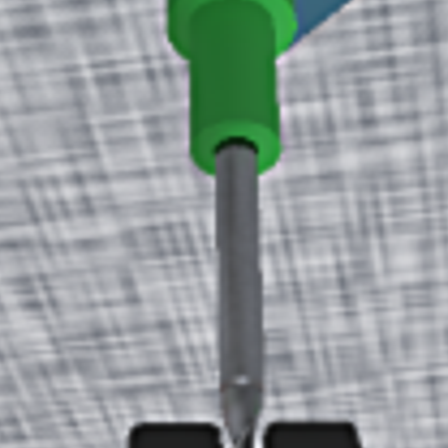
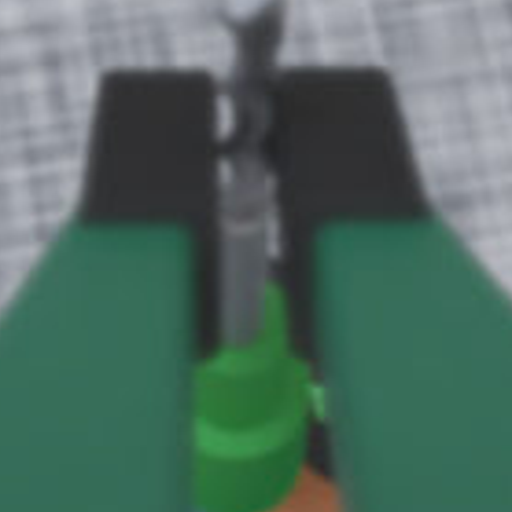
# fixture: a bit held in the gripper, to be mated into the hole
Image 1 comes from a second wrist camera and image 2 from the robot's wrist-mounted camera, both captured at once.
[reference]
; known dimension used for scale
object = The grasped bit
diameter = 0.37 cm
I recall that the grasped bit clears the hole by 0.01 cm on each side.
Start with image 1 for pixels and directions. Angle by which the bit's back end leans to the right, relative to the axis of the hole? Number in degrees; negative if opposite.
0
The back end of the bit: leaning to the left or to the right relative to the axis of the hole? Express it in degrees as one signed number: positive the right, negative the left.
0
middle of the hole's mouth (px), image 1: (235,151)
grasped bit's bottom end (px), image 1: (236,157)
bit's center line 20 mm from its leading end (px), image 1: (241,340)
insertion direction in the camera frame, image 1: [-0.03, -0.84, 0.55]
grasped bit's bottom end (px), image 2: (237,324)
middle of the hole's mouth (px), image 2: (236,323)
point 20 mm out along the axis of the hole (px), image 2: (238,225)
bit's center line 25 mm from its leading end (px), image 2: (242,205)
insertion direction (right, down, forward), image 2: [0.02, 0.47, 0.88]
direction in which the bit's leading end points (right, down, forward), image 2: [0.01, 0.45, 0.89]
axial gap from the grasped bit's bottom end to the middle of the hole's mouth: 0.0011 m
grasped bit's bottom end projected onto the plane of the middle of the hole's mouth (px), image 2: (237,329)
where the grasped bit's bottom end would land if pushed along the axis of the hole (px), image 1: (235,147)
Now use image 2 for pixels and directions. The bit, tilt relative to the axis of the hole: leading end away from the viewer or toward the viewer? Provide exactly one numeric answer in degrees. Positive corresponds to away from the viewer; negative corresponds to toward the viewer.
1
